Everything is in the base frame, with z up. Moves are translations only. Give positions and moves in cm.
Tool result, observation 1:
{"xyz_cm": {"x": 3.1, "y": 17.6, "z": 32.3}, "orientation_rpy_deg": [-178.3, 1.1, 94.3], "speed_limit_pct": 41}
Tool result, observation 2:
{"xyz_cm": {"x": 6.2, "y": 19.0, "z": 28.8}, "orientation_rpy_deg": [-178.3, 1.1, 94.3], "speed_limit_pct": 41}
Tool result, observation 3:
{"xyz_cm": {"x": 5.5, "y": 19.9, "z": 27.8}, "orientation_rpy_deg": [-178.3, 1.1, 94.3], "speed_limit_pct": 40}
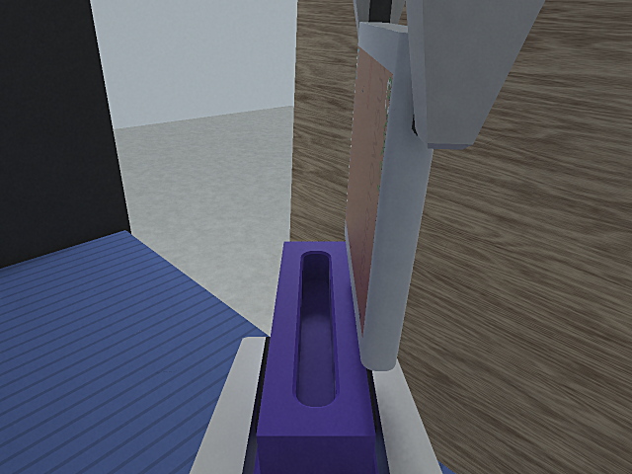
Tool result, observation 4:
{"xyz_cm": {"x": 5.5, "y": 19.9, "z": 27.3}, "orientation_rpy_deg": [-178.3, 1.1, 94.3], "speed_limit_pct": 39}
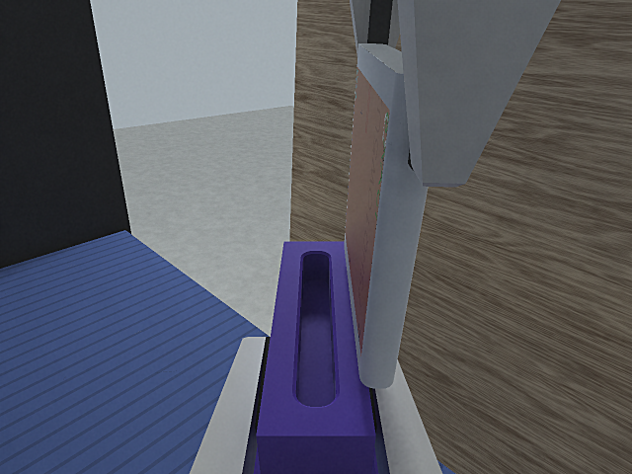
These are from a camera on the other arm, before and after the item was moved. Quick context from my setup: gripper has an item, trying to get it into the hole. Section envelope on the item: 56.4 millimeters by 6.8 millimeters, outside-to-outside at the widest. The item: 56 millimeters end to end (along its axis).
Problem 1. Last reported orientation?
[-178.3, 1.1, 94.3]
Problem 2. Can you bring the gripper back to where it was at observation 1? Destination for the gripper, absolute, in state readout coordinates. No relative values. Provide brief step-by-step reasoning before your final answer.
Now at {"x": 5.5, "y": 19.9, "z": 27.3}
Move by {"x": -2.4, "y": -2.3, "z": 5.0}
x: 5.5 - 2.4 = 3.1
y: 19.9 - 2.3 = 17.6
z: 27.3 + 5.0 = 32.3
Answer: {"x": 3.1, "y": 17.6, "z": 32.3}
